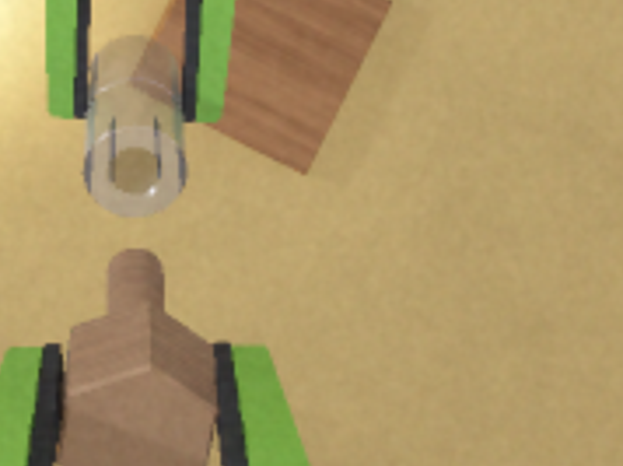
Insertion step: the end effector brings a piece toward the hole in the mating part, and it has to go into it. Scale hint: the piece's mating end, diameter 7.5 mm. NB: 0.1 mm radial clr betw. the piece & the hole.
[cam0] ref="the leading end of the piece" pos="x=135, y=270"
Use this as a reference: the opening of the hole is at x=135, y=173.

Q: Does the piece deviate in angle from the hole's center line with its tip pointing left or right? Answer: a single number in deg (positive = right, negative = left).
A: 0.0
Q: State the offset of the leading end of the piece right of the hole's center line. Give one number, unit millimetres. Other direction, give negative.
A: -0.1
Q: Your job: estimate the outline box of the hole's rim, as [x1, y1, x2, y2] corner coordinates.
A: [109, 150, 160, 196]
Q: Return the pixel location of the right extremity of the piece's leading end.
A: x=159, y=270
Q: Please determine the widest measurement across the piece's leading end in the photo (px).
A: 48
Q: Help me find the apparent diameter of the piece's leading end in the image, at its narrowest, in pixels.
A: 41
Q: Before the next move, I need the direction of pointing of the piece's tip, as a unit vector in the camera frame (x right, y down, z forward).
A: [0.00, -0.36, 0.93]
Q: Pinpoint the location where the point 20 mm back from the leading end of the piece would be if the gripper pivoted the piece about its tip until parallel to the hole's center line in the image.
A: x=136, y=359
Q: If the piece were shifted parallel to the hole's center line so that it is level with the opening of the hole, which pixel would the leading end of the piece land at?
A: x=134, y=173
